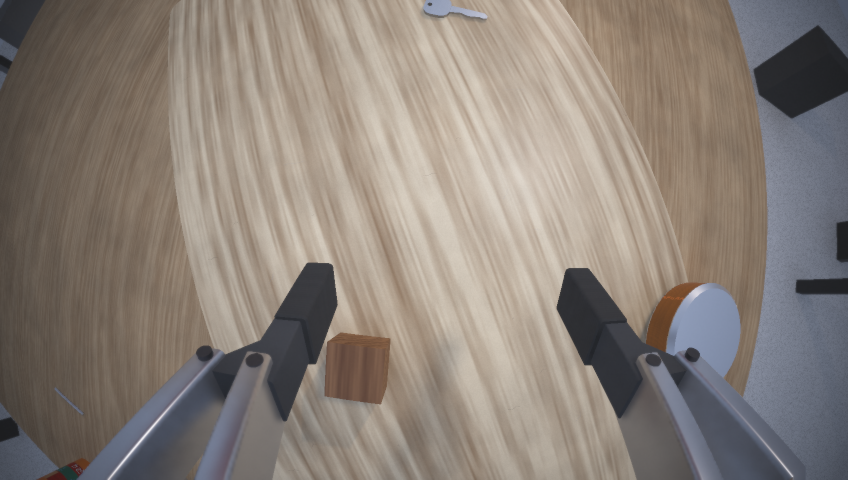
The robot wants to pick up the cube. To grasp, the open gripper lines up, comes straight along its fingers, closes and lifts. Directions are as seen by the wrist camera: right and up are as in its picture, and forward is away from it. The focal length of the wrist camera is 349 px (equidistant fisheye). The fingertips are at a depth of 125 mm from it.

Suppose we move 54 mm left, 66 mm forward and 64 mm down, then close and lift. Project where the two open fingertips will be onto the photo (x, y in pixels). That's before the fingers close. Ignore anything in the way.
(281, 371) and (419, 382)

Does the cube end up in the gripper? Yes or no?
Yes

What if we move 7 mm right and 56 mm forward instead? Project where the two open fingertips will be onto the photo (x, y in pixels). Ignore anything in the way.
(375, 272) and (533, 274)

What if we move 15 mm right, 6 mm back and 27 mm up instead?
(373, 209) and (602, 217)

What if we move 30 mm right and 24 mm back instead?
(414, 297) and (660, 294)

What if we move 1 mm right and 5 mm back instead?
(335, 287) and (567, 291)

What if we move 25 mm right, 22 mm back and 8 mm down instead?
(400, 321) and (645, 316)

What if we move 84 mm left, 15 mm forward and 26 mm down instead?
(185, 327) and (346, 346)

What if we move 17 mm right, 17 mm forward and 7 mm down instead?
(387, 297) and (581, 298)

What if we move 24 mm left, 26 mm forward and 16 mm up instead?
(299, 240) and (488, 245)
